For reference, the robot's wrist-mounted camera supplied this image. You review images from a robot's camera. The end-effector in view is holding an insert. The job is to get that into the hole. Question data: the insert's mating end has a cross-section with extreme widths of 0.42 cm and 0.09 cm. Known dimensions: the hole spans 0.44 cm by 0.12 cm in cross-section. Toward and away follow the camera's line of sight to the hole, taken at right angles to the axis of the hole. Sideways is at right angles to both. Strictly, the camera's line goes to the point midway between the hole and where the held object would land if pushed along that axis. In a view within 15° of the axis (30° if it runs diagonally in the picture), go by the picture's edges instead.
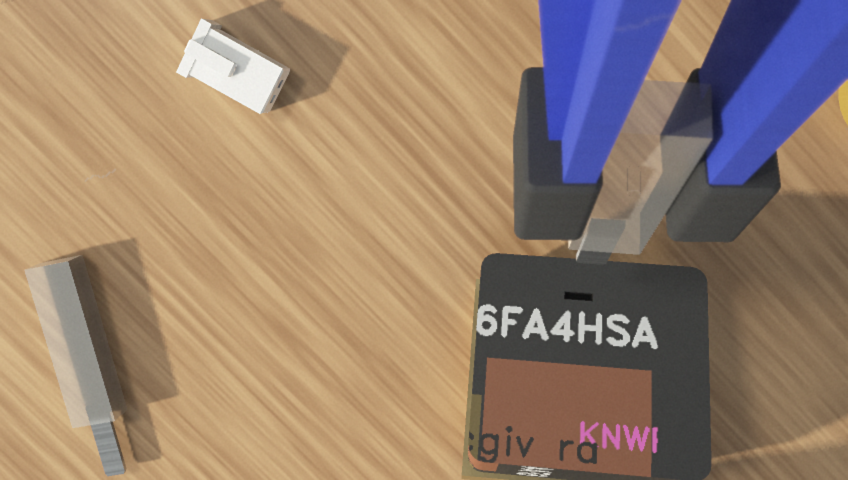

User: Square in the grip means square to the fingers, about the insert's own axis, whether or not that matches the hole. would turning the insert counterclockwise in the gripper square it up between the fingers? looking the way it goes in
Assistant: yes

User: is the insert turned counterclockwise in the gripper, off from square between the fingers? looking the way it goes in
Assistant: no

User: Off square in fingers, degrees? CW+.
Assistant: +4°

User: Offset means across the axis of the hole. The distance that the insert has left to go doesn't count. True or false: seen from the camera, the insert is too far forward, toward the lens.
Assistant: True
